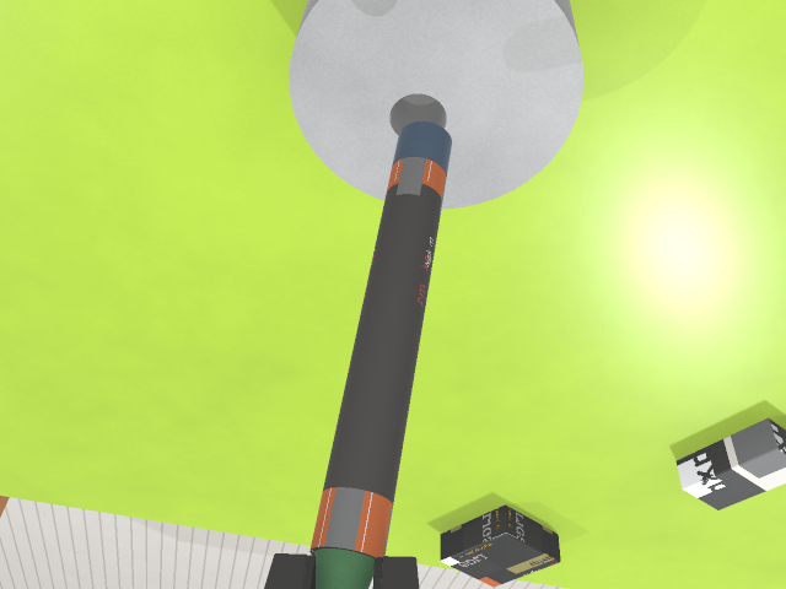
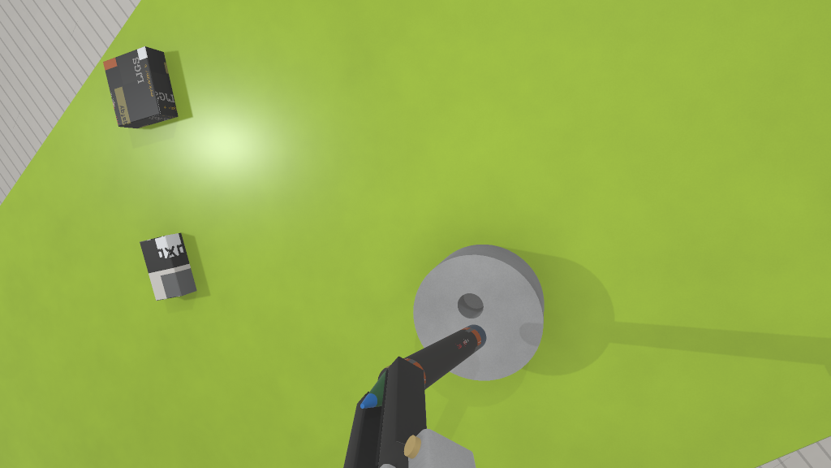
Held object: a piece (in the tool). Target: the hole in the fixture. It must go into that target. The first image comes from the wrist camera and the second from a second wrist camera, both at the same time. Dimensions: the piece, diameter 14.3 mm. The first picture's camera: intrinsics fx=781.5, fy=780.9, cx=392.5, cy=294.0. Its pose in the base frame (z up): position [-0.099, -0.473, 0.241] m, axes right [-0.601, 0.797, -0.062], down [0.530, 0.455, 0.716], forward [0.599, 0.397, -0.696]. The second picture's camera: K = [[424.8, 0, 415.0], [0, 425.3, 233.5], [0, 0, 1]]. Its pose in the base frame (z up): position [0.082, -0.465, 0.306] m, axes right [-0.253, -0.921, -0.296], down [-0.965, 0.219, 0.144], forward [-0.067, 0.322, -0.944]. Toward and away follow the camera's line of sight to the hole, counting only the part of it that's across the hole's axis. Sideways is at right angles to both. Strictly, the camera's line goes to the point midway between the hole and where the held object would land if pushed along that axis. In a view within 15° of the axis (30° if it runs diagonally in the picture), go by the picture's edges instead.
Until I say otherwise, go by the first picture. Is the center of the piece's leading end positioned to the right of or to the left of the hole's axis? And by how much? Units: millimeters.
Right, 2.5 mm

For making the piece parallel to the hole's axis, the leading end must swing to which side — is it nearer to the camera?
No

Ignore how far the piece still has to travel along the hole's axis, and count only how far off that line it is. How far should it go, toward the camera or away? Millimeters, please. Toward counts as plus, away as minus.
-11.9 mm

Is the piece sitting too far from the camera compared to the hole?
No
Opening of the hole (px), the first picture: (418, 118)
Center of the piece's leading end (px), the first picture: (425, 138)
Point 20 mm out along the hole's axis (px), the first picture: (415, 158)
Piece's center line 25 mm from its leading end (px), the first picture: (411, 211)
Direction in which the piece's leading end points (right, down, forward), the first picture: [0.16, -0.83, 0.53]
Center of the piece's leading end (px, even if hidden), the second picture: (474, 336)
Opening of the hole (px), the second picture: (470, 306)
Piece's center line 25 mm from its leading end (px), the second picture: (462, 343)
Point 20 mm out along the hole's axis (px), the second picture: (464, 316)
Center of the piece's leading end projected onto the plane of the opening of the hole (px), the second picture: (481, 321)
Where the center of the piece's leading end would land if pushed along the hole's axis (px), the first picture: (428, 84)
